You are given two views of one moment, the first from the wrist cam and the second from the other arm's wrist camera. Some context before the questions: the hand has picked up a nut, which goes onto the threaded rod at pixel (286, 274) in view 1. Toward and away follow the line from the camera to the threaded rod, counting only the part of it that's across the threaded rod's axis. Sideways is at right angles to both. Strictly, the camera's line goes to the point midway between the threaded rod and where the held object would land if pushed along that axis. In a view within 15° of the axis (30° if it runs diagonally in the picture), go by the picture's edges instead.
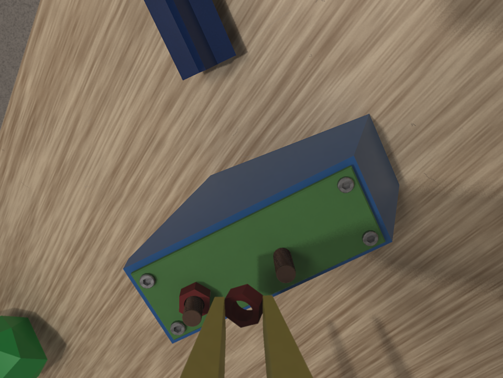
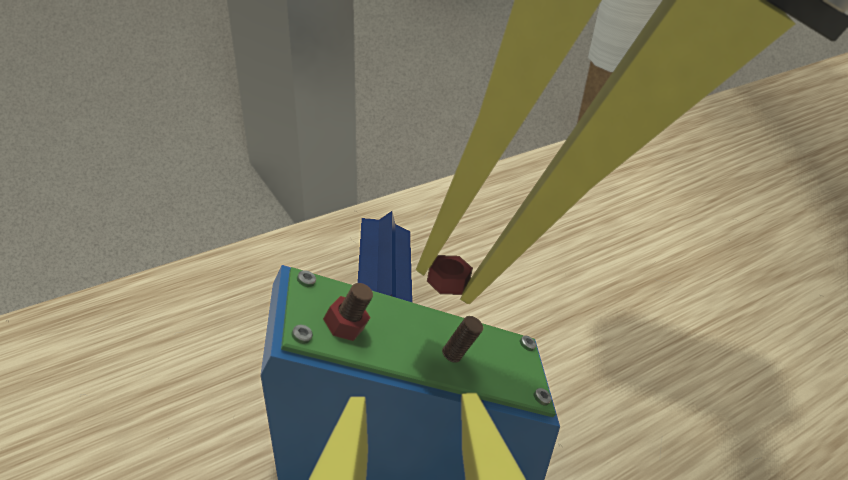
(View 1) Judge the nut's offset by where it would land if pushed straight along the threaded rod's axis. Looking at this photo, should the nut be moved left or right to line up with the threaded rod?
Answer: It should be moved right.
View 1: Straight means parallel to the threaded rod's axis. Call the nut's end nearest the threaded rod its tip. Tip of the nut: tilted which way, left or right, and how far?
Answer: 19° to the right
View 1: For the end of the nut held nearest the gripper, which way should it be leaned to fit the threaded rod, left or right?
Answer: right
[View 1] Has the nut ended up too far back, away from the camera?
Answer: Yes
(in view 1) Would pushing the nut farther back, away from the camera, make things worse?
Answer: Yes
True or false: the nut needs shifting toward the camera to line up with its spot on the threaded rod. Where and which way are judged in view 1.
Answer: True
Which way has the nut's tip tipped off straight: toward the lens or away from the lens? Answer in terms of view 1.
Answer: Toward the lens, by 3°.
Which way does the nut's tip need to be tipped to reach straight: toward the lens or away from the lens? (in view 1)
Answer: Away from the lens, by 3°.
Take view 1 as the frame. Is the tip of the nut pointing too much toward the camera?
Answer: Yes
